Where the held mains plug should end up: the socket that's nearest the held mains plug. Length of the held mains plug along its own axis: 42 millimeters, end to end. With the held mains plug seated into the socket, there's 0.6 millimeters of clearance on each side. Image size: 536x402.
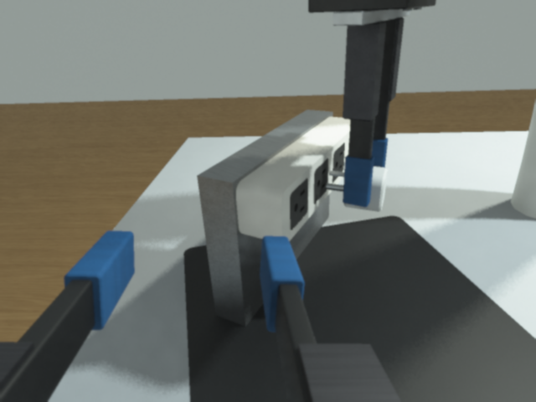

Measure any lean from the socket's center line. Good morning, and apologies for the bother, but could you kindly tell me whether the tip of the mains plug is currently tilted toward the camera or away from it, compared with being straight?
Toward
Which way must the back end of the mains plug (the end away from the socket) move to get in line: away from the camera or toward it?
Toward it
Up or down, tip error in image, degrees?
Down 3°
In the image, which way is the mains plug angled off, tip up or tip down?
Tip down
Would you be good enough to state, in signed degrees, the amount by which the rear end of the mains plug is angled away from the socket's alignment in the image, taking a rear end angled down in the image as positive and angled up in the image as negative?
-3°
